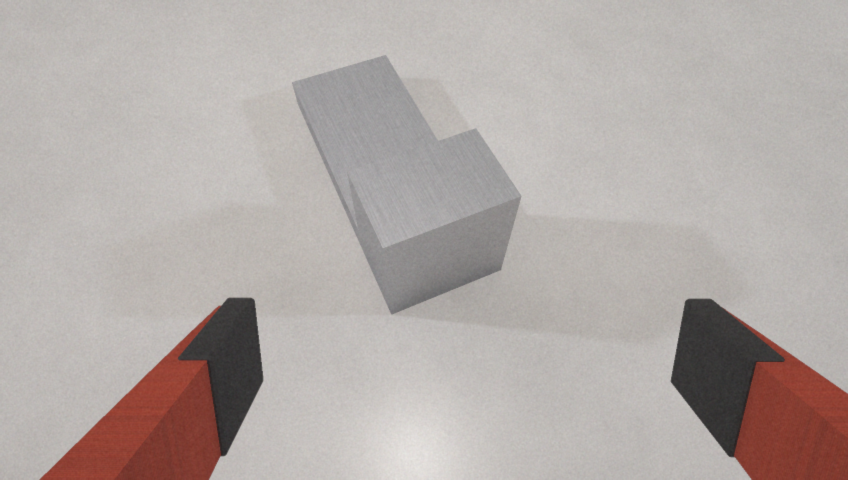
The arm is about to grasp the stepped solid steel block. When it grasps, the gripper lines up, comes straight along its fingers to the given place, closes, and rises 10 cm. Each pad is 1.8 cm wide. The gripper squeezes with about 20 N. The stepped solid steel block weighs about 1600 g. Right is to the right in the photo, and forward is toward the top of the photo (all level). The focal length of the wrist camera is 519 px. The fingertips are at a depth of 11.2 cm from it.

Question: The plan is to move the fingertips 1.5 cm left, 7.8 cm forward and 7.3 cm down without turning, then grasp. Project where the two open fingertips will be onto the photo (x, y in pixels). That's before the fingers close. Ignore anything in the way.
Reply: (301, 222) and (518, 223)

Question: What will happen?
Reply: It swings in the fingers, since they grip too far from its center of mass.

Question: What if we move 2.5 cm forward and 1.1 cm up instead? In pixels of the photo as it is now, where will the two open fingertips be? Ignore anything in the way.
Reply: (266, 215) and (667, 216)

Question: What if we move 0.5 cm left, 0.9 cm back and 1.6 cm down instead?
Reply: (250, 402) and (637, 403)

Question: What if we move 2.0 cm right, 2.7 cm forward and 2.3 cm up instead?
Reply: (350, 177) and (787, 179)
